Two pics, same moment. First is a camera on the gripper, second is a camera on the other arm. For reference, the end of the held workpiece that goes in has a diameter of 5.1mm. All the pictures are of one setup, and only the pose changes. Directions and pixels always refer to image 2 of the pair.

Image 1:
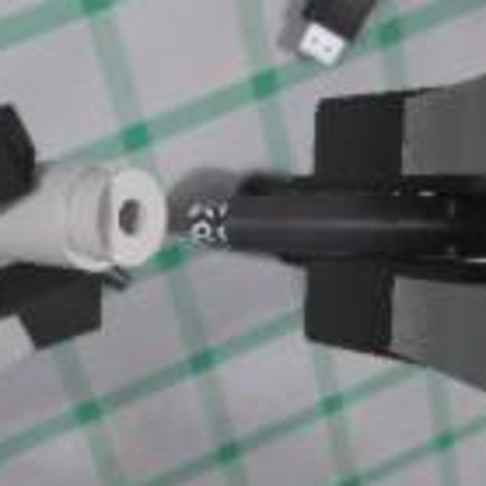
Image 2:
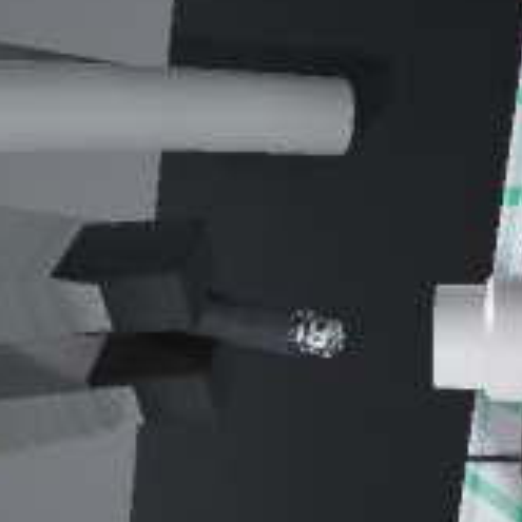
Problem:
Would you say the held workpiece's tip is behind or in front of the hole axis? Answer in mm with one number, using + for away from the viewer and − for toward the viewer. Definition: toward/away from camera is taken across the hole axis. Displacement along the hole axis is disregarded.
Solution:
-1.4
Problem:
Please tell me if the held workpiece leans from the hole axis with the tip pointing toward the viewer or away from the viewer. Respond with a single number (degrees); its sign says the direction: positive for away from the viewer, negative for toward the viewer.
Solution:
-15.7

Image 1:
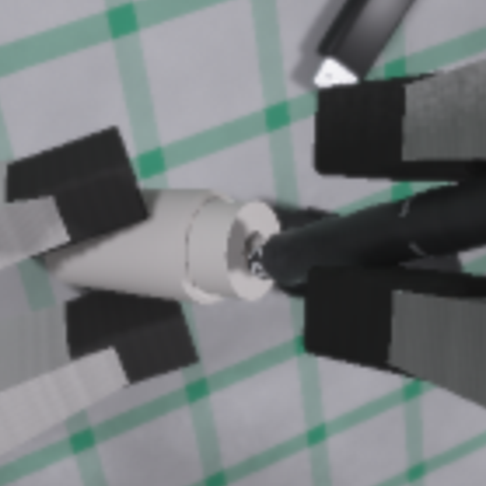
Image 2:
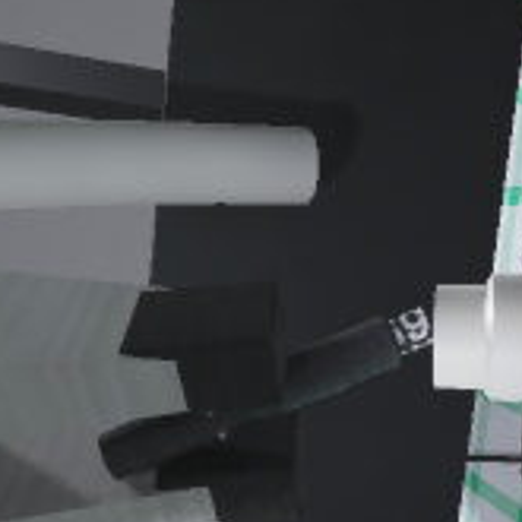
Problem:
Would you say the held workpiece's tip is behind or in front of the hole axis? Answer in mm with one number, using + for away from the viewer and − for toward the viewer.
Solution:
-0.8
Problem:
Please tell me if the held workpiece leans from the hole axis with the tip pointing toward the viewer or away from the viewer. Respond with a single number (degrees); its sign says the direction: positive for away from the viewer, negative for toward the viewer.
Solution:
13.1
